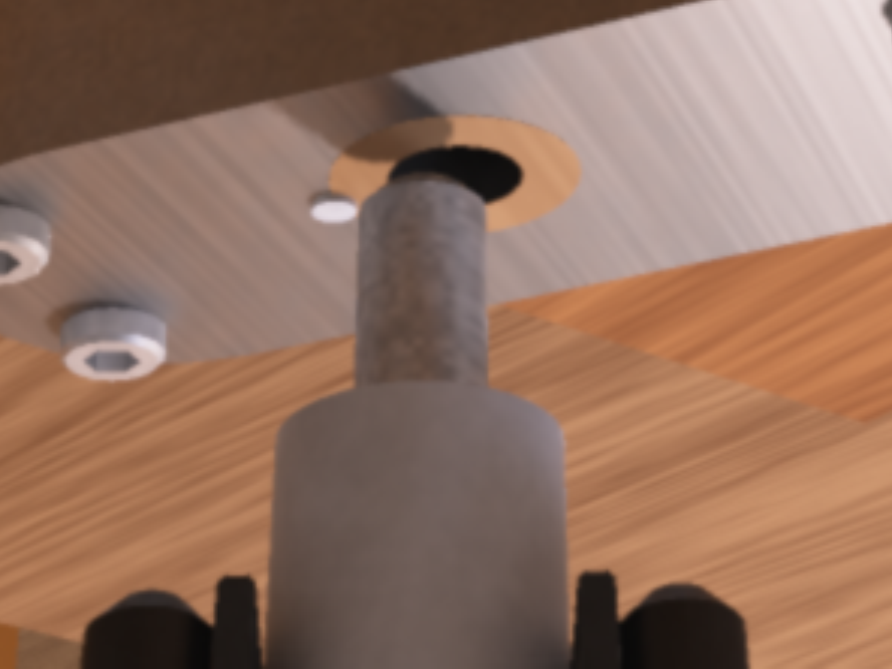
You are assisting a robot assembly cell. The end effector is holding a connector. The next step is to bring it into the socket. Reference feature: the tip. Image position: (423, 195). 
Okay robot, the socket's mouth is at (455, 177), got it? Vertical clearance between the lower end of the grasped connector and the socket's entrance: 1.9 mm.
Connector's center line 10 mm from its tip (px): (420, 420)
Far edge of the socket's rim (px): (455, 208)
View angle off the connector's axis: 62 deg
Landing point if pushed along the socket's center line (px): (422, 155)

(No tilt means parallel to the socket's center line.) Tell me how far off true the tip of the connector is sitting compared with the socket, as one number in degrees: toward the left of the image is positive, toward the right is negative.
-2°

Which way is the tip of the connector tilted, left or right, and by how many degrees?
Right, 2 degrees

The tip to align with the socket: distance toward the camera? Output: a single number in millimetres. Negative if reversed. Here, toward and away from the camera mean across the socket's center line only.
-2.1

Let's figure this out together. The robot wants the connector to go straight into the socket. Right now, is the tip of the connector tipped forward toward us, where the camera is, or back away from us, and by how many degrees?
Back away from us, 2 degrees.

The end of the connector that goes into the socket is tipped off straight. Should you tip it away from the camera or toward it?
toward

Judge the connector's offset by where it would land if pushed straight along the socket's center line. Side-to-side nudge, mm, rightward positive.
1.4 mm
